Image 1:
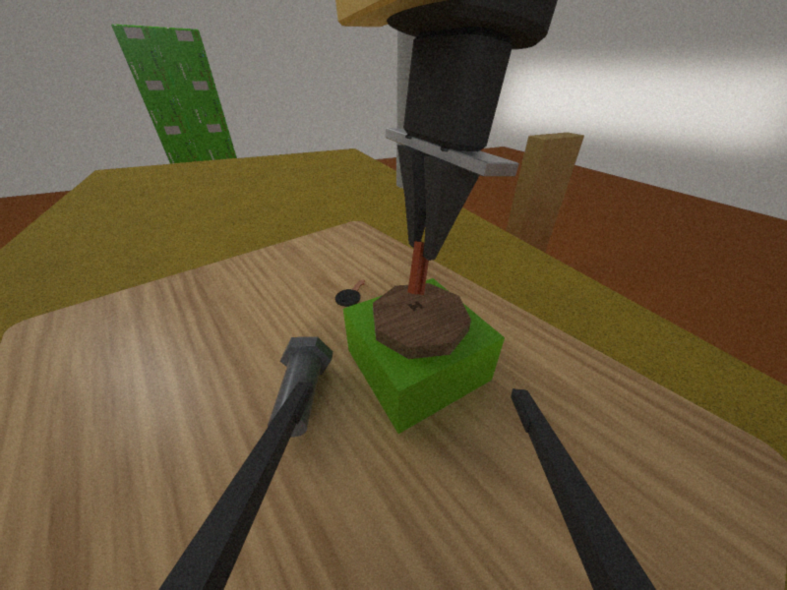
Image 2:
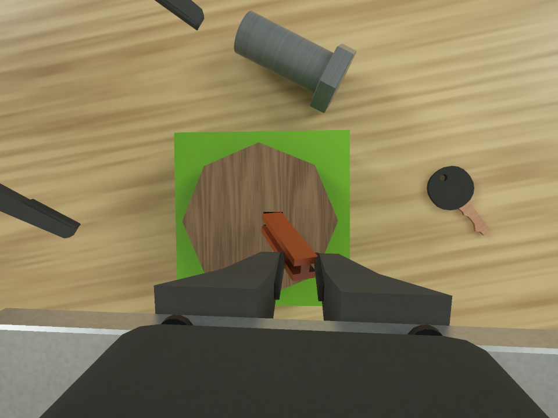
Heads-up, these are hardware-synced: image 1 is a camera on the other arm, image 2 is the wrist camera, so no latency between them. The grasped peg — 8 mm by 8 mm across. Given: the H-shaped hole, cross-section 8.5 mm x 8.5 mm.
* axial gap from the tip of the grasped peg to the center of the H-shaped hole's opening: 11.0 mm
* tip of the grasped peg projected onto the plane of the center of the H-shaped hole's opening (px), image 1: (415, 306)
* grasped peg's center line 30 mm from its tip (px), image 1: (422, 248)
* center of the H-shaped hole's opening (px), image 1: (415, 306)
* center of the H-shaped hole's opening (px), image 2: (273, 221)
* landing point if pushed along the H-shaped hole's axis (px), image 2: (273, 219)
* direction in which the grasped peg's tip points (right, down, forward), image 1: [-0.14, 0.99, 0.09]
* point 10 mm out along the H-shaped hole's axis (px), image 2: (271, 223)
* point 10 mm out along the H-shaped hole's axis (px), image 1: (416, 294)
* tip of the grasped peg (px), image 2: (271, 222)

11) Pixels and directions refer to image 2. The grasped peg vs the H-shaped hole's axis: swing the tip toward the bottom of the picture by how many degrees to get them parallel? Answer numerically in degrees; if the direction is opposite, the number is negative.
21

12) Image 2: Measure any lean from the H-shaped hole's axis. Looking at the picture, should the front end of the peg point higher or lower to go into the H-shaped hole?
lower

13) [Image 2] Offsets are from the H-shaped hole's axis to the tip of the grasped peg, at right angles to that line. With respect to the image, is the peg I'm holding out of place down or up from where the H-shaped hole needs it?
up

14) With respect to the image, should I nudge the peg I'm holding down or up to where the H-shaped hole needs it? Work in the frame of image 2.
down
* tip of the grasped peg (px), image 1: (415, 293)
